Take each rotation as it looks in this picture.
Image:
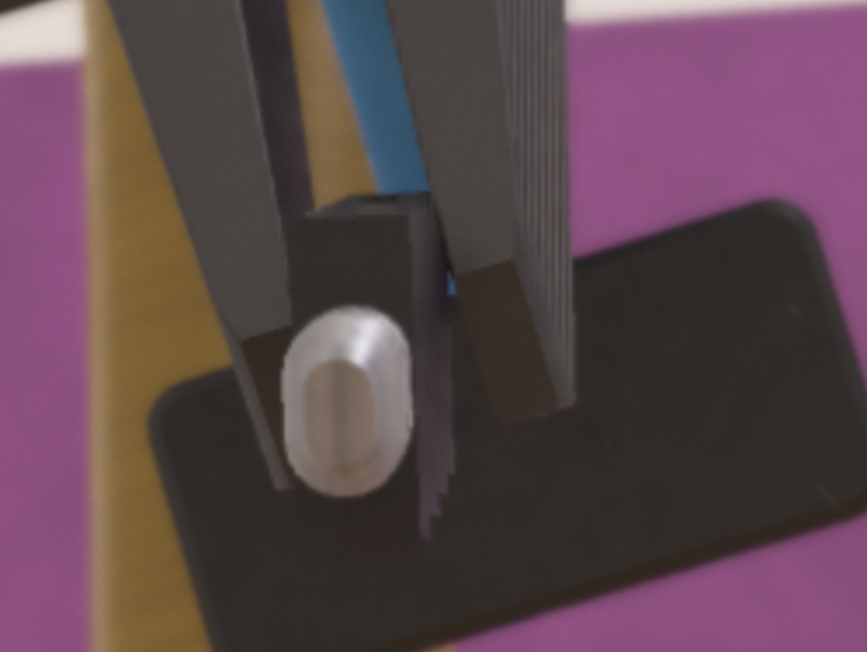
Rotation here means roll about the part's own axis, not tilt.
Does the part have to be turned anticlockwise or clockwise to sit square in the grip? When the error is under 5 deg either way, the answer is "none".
Anticlockwise
